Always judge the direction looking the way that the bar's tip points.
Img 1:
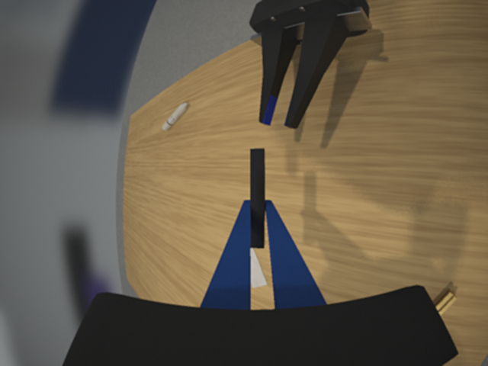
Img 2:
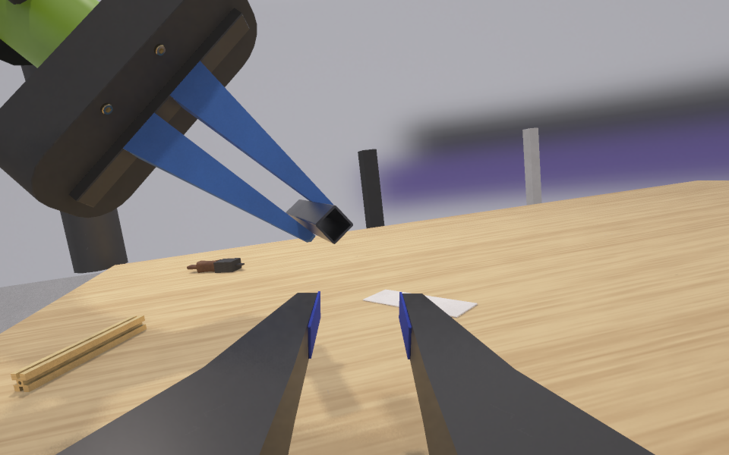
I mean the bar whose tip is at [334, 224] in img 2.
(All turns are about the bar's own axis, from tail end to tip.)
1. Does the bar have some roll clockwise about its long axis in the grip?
No
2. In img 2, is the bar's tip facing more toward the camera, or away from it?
Toward
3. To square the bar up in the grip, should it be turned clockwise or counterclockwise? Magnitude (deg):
Clockwise, 6.9 degrees
